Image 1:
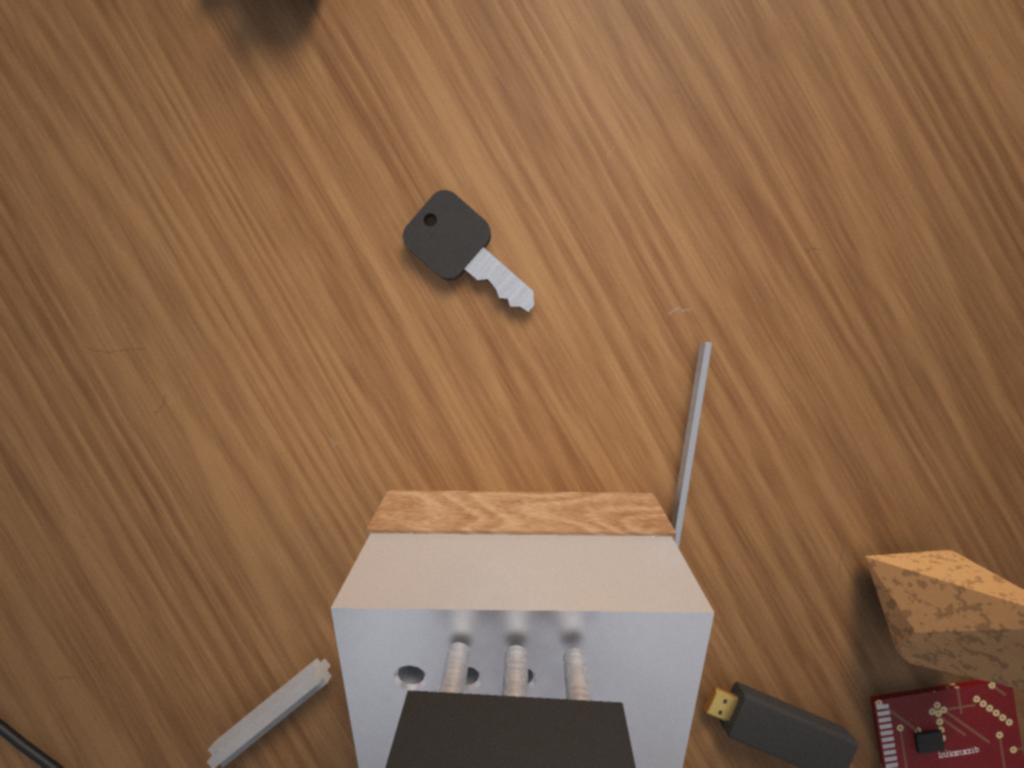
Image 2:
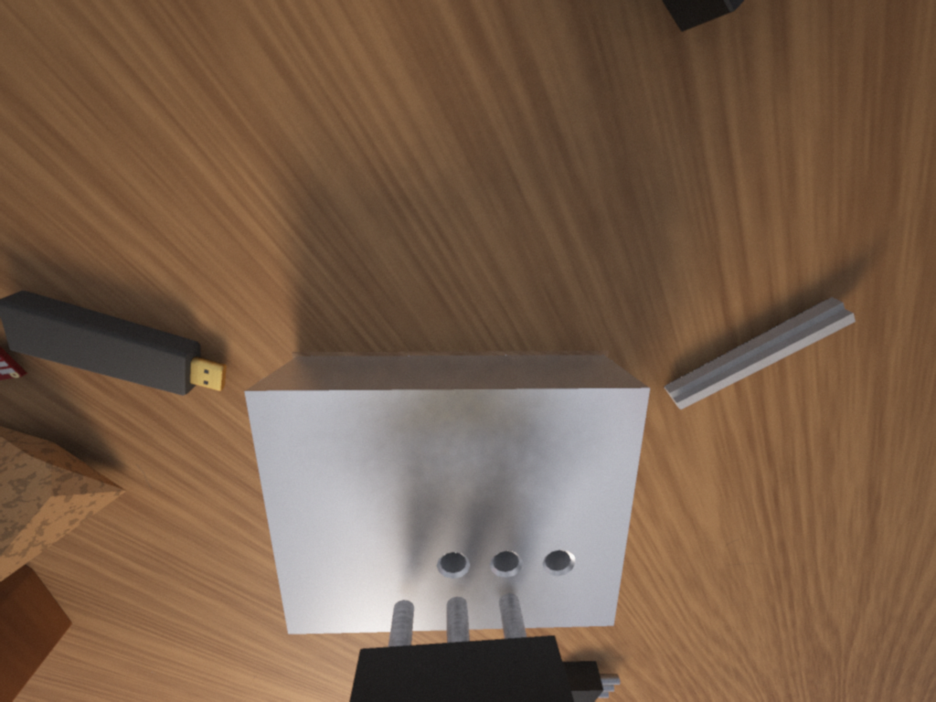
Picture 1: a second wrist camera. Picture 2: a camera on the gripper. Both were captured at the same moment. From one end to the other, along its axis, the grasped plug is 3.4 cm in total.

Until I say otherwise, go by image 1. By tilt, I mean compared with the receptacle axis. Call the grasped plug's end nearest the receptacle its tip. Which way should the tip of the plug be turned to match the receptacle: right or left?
Left
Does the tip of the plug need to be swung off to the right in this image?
No.
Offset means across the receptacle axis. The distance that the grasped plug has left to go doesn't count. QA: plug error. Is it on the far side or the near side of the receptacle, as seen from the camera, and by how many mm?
Near side, 10.2 mm
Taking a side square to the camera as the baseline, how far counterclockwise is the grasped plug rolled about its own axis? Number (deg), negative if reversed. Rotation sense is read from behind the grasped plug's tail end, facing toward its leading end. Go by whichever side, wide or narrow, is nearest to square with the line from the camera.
+1
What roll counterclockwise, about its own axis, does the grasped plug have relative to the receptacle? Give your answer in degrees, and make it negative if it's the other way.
0
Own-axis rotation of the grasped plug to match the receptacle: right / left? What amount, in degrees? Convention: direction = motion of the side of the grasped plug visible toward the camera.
0°
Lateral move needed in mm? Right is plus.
-10.6 mm
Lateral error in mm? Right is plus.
10.6 mm
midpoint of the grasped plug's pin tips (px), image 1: (516, 653)
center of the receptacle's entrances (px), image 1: (464, 678)
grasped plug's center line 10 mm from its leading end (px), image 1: (514, 706)
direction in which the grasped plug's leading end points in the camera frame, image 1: [0.05, -0.30, 0.95]
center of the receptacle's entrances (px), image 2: (506, 564)
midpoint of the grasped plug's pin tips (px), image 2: (456, 604)
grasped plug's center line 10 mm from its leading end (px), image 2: (458, 651)
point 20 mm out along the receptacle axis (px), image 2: (521, 662)
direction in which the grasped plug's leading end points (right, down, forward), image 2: [-0.07, -0.27, 0.96]
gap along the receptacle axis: 0.16 cm
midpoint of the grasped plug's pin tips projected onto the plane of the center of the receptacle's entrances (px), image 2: (456, 598)
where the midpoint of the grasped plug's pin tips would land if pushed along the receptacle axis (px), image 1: (516, 646)
